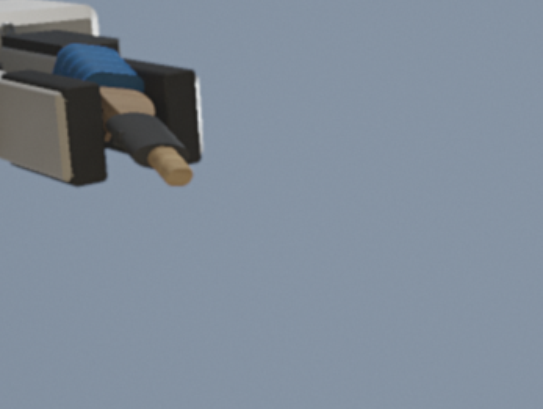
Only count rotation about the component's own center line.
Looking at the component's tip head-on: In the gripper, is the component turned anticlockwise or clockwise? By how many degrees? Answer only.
clockwise, 12 degrees
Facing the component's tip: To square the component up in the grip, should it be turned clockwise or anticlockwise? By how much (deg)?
anticlockwise, 12 degrees
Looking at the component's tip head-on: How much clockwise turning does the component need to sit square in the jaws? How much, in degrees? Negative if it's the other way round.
-12
